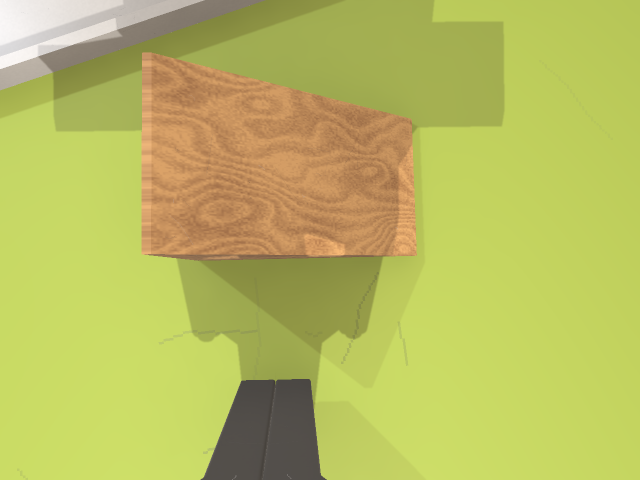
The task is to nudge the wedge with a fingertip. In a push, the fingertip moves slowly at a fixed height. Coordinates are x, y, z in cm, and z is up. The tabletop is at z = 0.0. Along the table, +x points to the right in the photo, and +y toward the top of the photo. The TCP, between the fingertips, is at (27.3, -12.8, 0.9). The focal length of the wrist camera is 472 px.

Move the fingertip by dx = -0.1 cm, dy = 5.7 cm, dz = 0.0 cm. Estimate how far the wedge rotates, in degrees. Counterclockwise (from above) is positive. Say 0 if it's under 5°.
0
